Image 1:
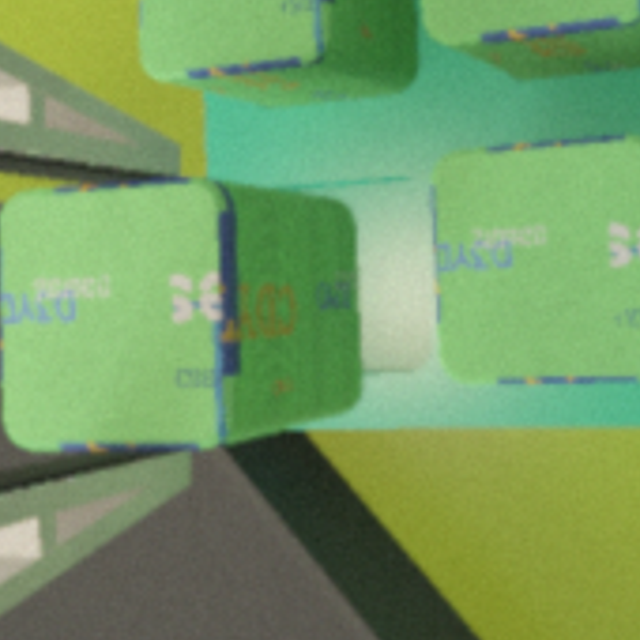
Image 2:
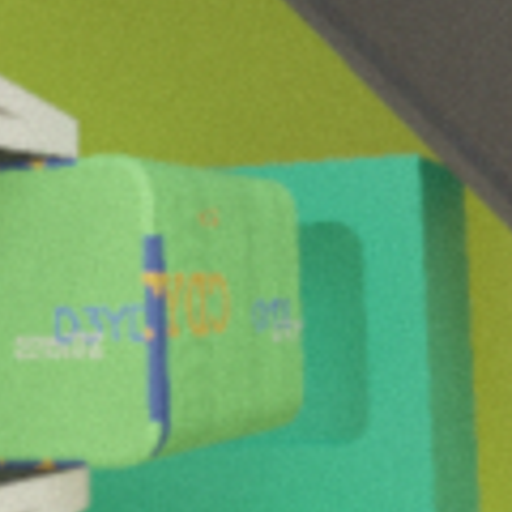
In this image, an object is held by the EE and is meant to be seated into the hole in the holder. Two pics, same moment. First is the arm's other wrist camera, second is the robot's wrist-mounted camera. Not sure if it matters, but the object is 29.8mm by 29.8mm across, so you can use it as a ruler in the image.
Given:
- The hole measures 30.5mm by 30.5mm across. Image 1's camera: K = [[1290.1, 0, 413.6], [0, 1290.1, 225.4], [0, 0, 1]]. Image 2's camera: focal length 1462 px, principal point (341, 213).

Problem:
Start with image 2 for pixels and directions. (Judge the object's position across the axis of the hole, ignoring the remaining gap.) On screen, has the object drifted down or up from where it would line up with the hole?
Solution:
Up
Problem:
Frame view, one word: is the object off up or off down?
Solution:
up
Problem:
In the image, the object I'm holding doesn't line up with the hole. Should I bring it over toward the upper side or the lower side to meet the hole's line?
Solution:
lower
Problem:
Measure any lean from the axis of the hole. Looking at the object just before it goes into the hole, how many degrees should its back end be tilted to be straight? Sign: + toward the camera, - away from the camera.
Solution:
+3°
